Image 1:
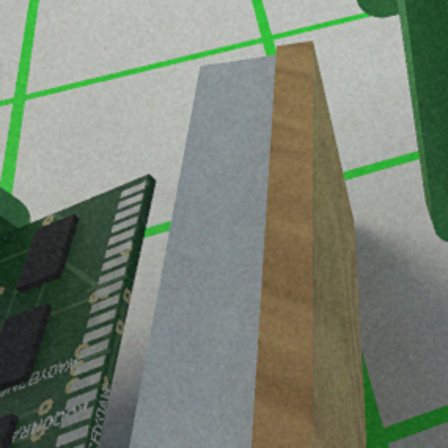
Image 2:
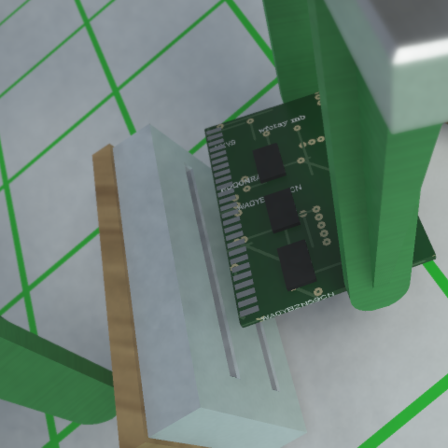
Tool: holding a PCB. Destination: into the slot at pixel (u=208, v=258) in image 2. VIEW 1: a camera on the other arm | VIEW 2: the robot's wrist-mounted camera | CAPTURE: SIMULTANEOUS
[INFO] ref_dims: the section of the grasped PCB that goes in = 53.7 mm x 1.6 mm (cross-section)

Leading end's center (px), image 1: (114, 353)
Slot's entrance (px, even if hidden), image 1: (196, 325)
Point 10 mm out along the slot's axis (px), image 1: (107, 341)
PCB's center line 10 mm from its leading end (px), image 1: (35, 383)
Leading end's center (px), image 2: (220, 216)
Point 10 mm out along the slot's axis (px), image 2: (246, 234)
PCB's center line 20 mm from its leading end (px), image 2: (310, 185)
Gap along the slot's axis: 7.1 mm
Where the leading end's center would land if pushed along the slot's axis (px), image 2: (193, 233)
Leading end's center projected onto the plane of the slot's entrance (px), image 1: (181, 341)
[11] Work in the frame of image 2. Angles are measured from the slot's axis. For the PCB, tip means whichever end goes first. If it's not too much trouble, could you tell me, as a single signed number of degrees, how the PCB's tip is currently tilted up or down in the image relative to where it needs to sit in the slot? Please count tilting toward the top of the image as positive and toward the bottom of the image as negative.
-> +13°
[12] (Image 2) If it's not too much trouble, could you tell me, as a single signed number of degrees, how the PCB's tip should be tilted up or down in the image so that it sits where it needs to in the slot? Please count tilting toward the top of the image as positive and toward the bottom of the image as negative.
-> -13°
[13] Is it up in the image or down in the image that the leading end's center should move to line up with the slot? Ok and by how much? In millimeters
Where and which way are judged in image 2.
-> Down, 6.3 mm
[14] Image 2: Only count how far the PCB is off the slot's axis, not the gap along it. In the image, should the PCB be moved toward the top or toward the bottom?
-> Bottom
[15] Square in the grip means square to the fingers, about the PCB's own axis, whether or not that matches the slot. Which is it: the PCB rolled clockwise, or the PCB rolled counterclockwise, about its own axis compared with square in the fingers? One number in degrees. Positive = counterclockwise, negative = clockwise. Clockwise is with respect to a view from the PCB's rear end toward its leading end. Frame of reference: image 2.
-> 2
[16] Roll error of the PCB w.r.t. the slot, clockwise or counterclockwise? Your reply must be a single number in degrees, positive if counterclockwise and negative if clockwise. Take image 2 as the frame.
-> -3
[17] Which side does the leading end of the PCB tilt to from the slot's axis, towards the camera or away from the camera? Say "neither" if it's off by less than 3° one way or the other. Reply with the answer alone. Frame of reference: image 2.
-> Towards
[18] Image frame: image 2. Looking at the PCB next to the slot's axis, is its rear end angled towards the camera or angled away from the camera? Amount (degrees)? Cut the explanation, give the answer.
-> Away, 13°
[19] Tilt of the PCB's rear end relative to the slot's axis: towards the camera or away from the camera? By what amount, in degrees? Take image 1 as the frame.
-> Away, 16°
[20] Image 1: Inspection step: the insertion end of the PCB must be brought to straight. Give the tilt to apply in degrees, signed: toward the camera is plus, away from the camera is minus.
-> -16°
